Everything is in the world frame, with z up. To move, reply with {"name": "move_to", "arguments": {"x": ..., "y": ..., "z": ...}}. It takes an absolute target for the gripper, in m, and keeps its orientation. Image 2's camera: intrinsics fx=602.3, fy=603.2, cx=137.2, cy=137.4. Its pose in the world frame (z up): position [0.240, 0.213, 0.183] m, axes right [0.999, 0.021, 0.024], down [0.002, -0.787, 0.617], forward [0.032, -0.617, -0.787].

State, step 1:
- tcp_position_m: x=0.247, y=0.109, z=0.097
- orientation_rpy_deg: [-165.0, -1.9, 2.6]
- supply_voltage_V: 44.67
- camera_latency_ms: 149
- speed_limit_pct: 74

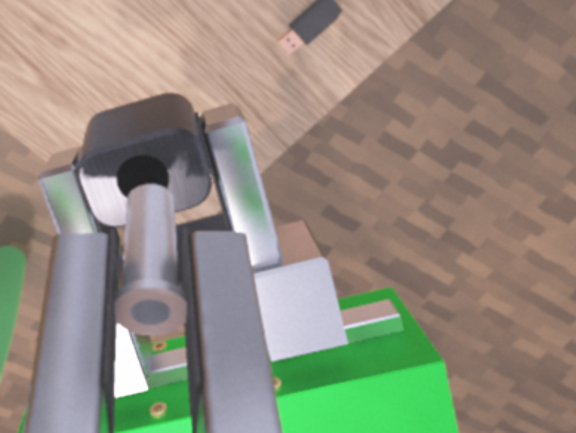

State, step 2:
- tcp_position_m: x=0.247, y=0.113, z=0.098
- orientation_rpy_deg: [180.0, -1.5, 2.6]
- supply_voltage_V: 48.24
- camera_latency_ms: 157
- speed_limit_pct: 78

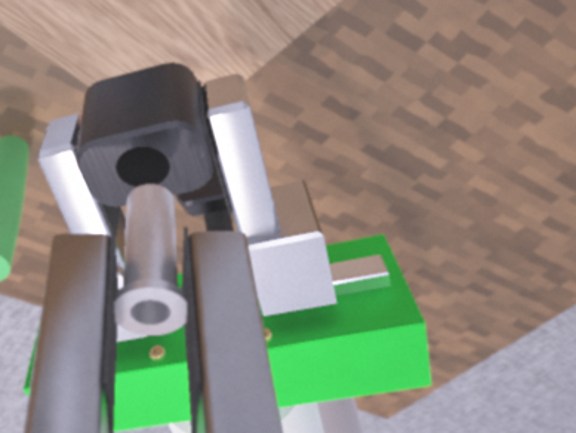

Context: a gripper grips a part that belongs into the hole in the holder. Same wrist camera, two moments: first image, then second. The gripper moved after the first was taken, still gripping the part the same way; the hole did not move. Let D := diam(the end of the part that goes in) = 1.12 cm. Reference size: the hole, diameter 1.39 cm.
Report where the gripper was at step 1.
x=0.247, y=0.109, z=0.097
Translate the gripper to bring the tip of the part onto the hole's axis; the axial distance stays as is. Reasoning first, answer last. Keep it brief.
Now at x=0.247, y=0.113, z=0.098
Move by x=-0.002, y=-0.001, z=0.000
x: 0.247 - 0.002 = 0.245
y: 0.113 - 0.001 = 0.112
z: 0.098 + 0.000 = 0.098
So: {"name": "move_to", "arguments": {"x": 0.245, "y": 0.112, "z": 0.098}}
